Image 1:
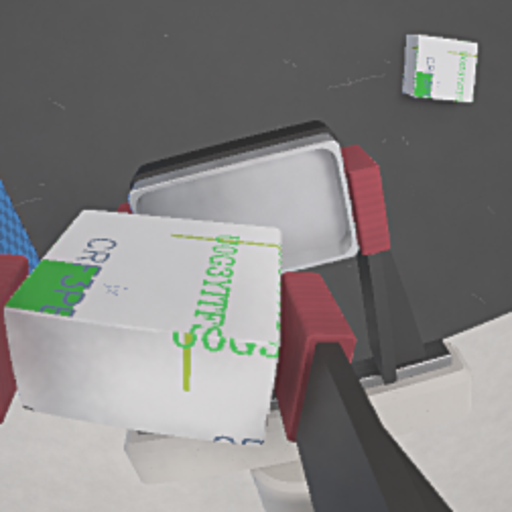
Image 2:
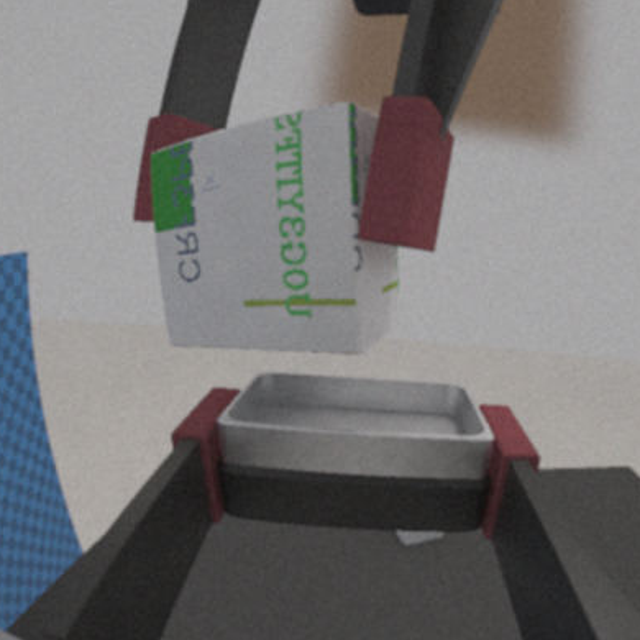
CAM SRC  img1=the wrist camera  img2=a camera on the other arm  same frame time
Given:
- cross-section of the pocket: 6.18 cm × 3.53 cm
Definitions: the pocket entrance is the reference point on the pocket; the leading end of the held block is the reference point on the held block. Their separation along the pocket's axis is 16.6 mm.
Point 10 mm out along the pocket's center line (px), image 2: (359, 363)
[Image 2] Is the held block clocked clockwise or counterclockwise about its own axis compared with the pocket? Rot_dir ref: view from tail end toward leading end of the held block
Clockwise
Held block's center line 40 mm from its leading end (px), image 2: (269, 172)
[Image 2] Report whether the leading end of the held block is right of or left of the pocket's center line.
Left
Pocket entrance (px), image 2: (358, 400)
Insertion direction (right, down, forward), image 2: [-0.09, 0.95, 0.31]
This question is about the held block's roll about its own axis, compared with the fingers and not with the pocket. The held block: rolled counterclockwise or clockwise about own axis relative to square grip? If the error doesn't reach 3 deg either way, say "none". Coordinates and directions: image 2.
none
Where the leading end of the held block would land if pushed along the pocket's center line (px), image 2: (281, 395)
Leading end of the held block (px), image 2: (281, 333)
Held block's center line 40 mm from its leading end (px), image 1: (144, 354)
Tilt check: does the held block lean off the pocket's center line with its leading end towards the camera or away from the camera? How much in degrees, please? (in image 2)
Away, 1 deg
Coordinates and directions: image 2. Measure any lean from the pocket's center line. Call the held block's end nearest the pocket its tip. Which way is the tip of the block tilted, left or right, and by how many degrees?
Right, 7 degrees
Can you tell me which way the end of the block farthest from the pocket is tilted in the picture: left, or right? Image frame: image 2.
Left
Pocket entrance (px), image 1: (246, 224)
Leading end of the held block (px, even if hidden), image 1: (177, 264)
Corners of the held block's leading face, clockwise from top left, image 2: (170, 346), (231, 320), (399, 323), (361, 354)
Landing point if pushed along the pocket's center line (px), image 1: (182, 240)
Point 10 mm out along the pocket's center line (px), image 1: (247, 237)
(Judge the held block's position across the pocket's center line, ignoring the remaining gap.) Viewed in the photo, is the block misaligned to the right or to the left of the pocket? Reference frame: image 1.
Left
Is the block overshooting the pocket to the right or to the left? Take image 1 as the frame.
left
